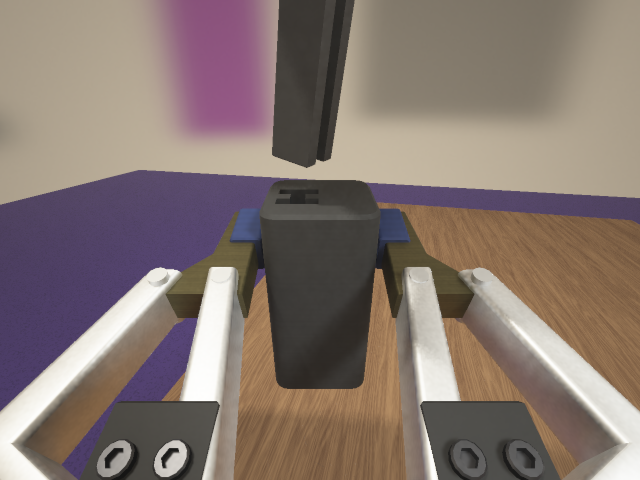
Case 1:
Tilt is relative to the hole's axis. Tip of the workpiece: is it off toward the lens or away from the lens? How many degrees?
Away from the lens, 4°
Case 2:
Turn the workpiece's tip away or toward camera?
toward
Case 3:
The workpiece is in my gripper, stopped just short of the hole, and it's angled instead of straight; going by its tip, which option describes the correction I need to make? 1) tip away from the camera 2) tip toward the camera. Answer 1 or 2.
2
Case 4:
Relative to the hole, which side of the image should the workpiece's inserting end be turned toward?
Right
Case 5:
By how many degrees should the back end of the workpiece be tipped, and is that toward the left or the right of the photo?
7°, toward the left.
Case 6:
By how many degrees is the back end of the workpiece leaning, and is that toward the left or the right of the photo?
7°, toward the right.
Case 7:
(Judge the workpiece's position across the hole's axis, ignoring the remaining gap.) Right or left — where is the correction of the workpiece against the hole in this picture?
Left
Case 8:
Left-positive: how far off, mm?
-1.5 mm
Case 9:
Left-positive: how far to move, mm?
1.5 mm
